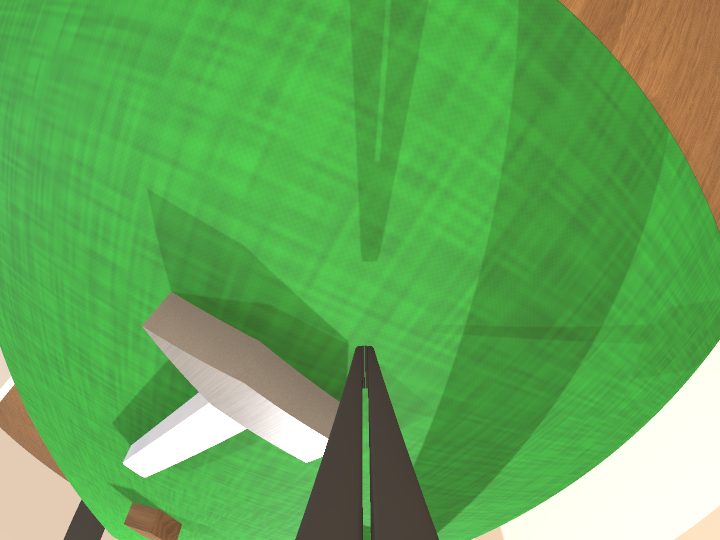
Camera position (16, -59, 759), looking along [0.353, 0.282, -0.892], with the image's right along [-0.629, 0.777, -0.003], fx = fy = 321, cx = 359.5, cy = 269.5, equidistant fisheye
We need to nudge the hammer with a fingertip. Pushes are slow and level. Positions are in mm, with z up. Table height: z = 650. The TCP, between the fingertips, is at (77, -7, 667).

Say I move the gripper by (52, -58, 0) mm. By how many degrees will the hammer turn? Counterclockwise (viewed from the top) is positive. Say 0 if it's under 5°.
13
